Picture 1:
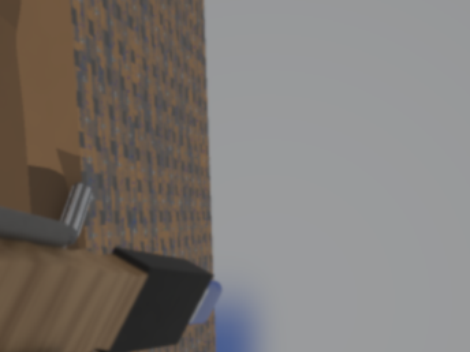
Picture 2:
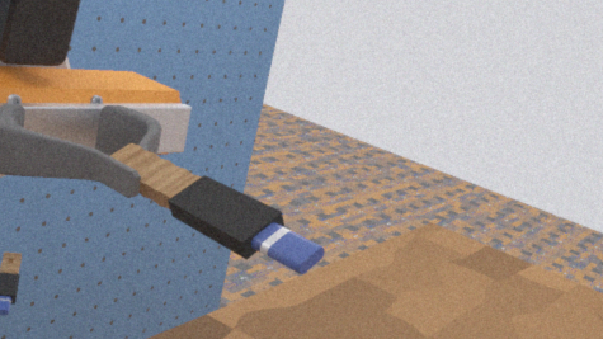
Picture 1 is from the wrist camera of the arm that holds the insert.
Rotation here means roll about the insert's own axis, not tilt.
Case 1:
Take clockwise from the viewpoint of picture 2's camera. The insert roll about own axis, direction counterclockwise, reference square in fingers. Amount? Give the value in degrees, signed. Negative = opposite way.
28.7
